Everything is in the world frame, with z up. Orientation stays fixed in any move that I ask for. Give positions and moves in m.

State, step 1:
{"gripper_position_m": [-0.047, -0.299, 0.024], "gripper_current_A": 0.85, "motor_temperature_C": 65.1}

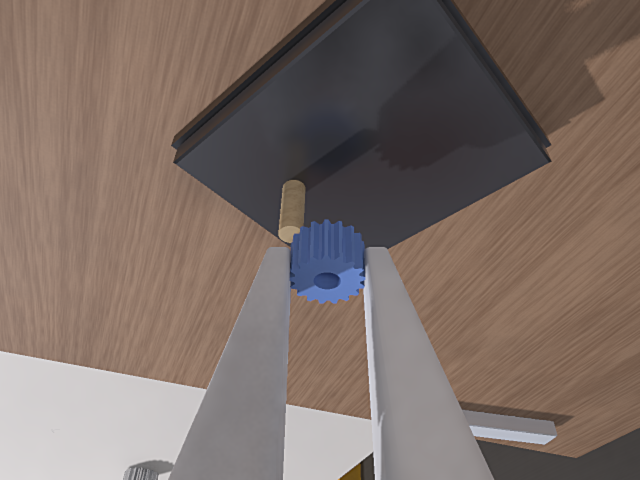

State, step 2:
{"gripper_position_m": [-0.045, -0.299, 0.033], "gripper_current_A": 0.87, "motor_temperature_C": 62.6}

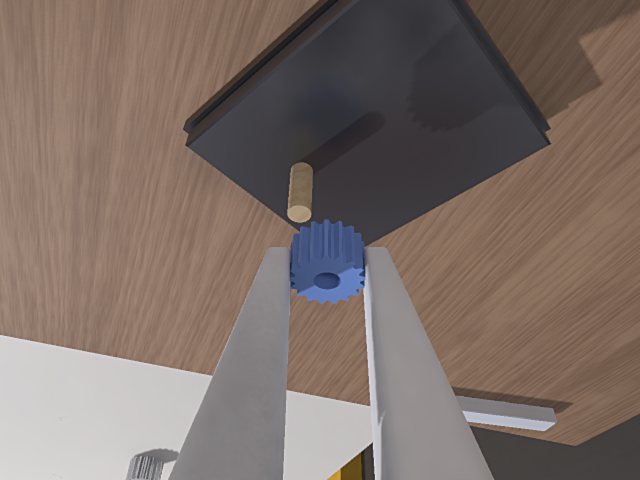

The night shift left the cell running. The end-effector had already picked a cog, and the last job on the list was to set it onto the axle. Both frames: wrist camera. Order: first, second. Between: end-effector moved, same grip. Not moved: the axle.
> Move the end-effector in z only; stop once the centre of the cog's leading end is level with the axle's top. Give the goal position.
[-0.045, -0.299, 0.022]
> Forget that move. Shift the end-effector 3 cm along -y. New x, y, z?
[-0.045, -0.329, 0.033]
